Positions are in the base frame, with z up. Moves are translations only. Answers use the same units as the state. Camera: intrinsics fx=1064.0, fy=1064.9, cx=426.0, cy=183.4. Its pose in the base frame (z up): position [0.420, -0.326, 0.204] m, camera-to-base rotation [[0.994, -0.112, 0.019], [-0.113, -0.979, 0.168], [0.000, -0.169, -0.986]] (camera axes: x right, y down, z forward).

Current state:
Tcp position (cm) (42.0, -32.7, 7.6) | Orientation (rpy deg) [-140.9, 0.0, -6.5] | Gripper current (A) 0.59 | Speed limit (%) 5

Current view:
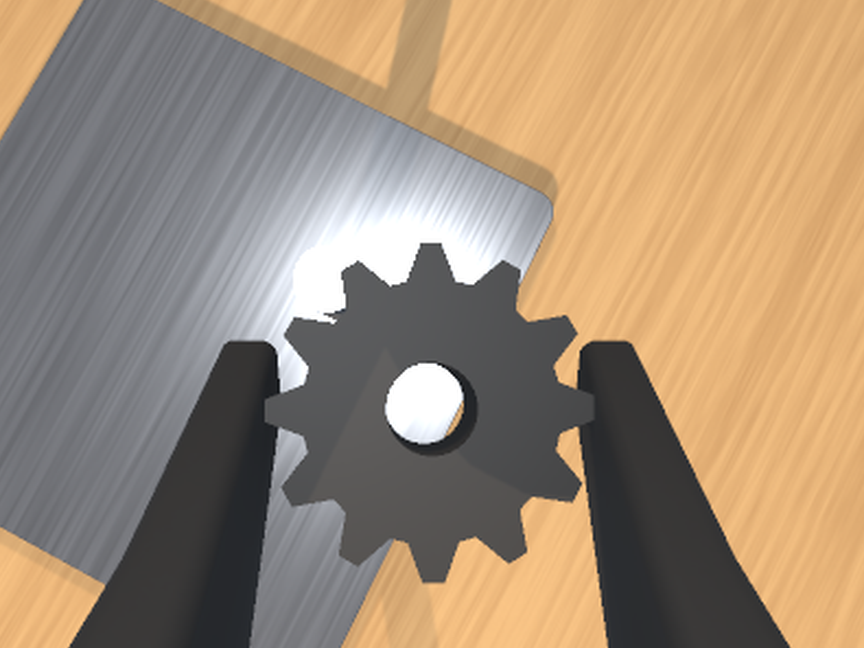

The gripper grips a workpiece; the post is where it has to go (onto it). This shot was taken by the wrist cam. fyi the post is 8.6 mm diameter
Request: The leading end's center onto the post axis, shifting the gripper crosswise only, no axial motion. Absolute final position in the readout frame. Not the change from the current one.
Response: (41.0, -31.0, 7.6)
